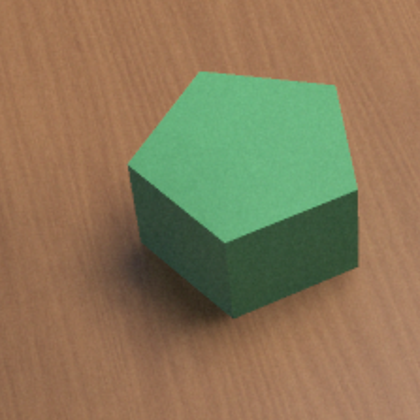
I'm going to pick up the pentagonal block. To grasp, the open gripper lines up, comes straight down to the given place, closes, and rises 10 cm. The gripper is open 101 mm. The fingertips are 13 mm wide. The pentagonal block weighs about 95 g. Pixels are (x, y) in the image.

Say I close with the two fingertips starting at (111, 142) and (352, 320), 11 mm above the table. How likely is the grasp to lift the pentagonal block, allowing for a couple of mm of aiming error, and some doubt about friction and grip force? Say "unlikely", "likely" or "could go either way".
likely
